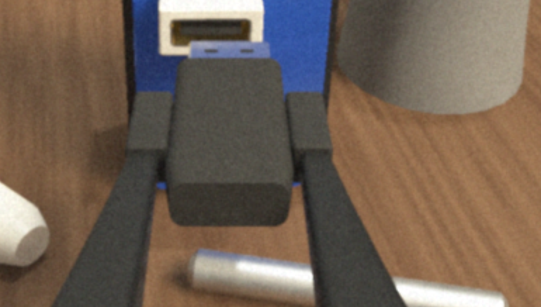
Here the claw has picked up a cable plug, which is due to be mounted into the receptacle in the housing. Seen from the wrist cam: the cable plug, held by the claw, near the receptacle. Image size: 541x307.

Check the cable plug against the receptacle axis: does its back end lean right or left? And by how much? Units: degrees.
Left, 2°
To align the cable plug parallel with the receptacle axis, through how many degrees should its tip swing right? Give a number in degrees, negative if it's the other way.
-2
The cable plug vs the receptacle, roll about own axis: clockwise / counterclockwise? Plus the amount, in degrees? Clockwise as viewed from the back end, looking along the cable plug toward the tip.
Counterclockwise, 1°
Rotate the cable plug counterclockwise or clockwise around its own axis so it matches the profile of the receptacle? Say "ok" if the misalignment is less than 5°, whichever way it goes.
ok
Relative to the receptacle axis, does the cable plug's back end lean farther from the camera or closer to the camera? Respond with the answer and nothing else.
Closer
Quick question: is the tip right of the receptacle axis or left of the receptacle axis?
Right
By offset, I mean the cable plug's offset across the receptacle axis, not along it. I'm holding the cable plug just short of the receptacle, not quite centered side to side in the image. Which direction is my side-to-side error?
Rightward.
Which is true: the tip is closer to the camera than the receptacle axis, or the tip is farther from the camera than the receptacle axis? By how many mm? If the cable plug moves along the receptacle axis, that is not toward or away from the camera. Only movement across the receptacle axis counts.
Farther, 0.3 mm
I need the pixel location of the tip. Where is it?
(229, 53)
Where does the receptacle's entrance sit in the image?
(210, 32)
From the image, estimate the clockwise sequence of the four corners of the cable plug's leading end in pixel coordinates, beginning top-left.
(189, 40), (268, 40), (268, 66), (189, 66)
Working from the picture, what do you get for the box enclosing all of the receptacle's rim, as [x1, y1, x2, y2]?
[171, 20, 250, 45]
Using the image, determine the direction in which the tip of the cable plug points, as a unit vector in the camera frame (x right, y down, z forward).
[0.00, -0.43, 0.90]
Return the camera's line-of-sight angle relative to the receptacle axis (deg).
31°
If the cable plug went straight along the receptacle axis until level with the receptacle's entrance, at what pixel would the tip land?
(227, 33)
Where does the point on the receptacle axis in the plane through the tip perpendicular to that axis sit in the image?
(211, 53)
